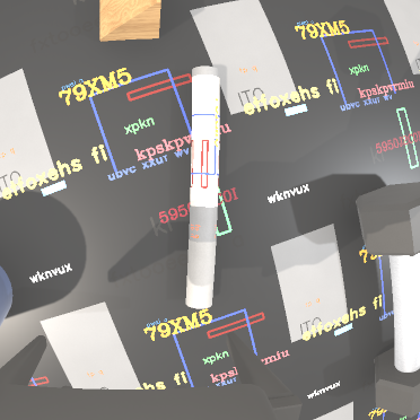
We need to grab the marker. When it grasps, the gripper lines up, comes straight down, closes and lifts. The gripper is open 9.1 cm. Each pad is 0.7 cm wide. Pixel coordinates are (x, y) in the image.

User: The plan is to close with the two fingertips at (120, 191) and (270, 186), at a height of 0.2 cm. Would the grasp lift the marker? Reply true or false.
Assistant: true
